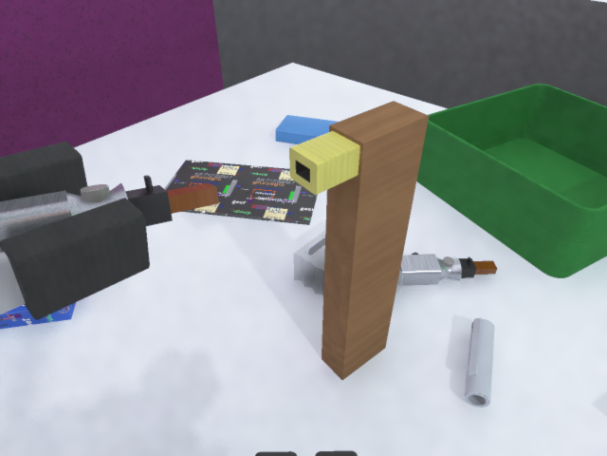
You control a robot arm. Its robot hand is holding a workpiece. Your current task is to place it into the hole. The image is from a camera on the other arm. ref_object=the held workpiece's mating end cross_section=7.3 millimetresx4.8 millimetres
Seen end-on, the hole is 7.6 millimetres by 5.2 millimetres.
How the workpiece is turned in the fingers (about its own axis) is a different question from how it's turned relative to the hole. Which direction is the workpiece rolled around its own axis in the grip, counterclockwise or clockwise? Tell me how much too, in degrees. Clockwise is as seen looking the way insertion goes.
23.2° counterclockwise
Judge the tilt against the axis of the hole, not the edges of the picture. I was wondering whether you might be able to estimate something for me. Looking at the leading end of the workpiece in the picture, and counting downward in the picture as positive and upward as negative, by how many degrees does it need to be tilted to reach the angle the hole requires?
-10.8°
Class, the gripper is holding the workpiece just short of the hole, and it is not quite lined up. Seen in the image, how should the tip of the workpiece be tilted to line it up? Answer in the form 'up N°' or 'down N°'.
up 10.8°
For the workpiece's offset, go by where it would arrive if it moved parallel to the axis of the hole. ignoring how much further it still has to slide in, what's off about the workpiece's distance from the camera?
it's too far
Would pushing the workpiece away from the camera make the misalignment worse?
Yes
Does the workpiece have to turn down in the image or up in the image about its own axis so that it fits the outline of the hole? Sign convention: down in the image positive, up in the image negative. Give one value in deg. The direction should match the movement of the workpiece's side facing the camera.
18.1
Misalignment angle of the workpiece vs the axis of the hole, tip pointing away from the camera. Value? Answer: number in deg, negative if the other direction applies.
-3.8
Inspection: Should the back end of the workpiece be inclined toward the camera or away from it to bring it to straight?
The back end should be inclined 3.8° toward the camera.
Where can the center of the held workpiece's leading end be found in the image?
[214, 192]
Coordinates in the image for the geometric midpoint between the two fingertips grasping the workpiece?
[107, 202]
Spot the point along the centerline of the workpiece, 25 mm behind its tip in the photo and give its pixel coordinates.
[125, 210]
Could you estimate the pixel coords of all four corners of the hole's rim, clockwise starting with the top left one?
[295, 159], [310, 169], [310, 183], [295, 173]
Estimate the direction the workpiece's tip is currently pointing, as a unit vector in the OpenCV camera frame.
[0.87, -0.23, 0.43]
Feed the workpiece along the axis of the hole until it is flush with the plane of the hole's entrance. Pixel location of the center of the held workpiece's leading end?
[295, 159]
